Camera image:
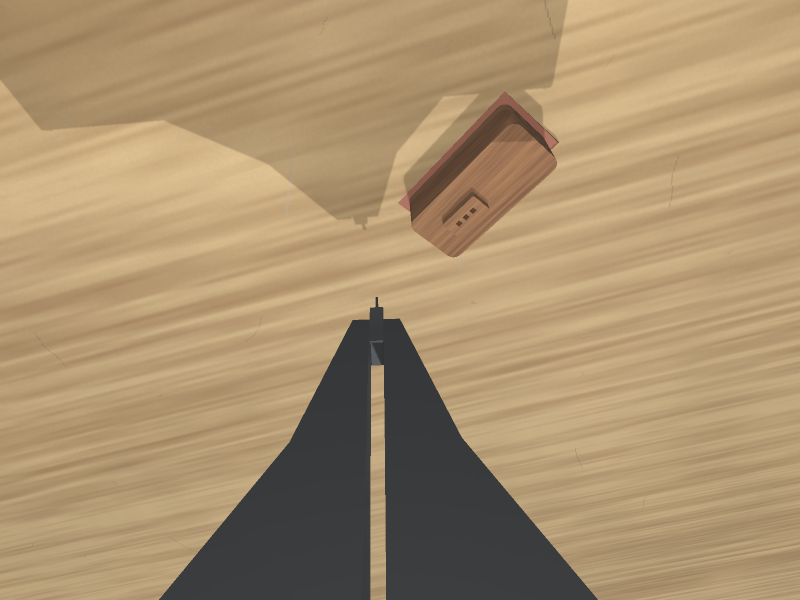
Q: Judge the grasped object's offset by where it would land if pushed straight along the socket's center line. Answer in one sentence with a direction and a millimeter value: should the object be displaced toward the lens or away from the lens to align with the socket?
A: It should be displaced 20.0 mm toward the lens.

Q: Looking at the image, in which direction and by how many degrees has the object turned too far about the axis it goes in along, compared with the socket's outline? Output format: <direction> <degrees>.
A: counterclockwise 41

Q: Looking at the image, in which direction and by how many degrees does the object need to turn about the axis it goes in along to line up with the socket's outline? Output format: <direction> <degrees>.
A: clockwise 41

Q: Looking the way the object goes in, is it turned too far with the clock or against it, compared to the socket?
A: Against it

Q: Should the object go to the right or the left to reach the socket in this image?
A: The right

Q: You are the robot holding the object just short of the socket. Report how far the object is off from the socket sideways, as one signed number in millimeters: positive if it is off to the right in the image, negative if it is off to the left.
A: -26.4 mm

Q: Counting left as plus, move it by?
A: -26.4 mm
